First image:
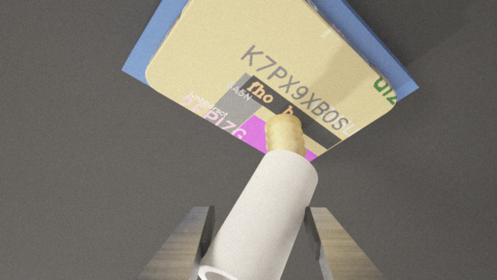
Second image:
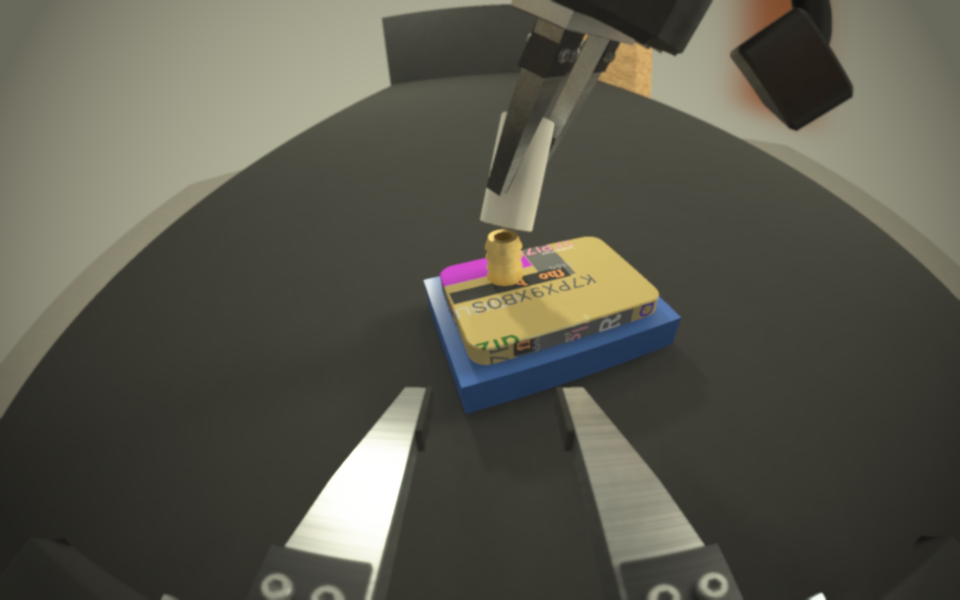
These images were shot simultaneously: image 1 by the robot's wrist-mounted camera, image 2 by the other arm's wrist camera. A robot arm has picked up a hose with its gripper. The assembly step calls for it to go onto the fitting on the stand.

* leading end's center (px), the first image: (289,171)
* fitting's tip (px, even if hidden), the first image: (287,162)
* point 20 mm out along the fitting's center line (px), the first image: (293,207)
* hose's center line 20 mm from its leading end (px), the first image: (268,213)
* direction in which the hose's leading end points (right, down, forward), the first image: [0.44, -0.63, 0.64]
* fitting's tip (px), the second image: (502,236)
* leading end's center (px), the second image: (505,225)
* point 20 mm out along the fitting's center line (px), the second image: (500,193)
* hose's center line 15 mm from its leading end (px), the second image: (513,190)
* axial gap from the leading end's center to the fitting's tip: 5.6 mm
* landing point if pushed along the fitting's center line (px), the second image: (506,237)
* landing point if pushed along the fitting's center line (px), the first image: (287,160)
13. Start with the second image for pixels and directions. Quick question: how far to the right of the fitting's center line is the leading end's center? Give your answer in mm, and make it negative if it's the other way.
1.5
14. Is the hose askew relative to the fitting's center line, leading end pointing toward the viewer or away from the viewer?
toward
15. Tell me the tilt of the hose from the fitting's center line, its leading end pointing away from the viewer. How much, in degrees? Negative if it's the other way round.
-22
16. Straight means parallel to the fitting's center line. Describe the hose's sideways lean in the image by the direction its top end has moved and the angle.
Right, 15°
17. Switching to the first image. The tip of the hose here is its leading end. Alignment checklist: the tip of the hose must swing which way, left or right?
left
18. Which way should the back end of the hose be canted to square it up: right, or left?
It should be canted right.
